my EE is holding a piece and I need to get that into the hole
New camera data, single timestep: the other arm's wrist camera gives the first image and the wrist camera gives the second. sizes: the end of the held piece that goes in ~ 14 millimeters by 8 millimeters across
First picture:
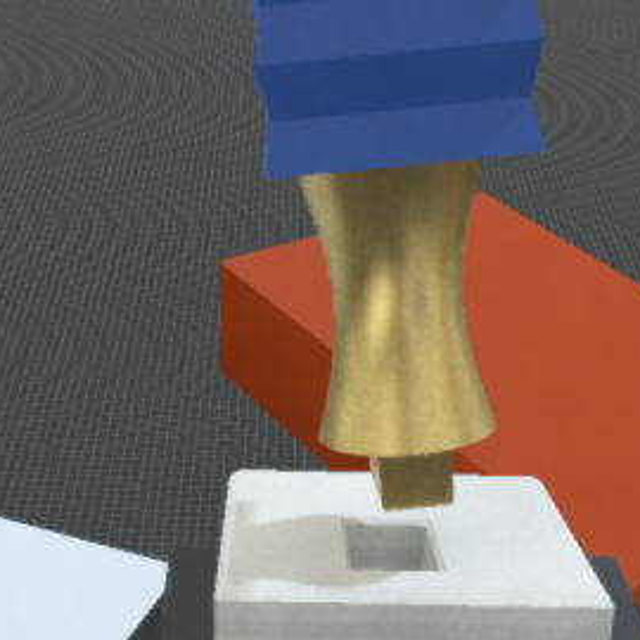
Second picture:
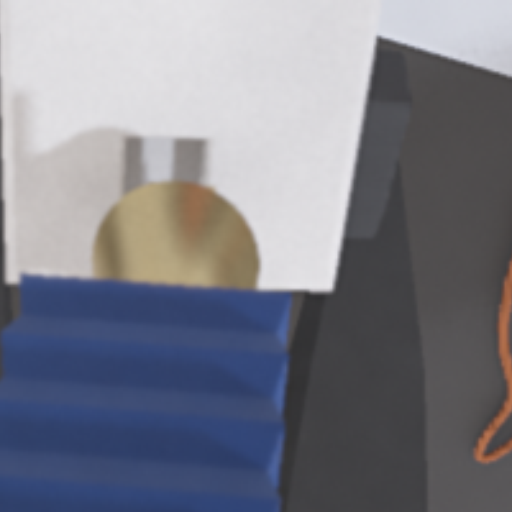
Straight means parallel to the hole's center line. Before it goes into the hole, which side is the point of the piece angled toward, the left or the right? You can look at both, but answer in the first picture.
It's angled toward the right.
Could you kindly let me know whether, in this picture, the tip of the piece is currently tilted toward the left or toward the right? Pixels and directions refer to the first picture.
The tip is tilted toward the right.
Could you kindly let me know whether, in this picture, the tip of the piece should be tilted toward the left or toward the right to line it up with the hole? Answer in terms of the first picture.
The tip should be tilted toward the left.
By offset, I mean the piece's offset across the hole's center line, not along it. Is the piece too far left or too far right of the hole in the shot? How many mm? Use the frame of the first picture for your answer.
Right, 2.0 mm
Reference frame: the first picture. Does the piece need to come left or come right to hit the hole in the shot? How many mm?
Left, 2.0 mm
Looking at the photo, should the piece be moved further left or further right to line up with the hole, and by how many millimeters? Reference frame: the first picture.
Further left, 2.0 mm
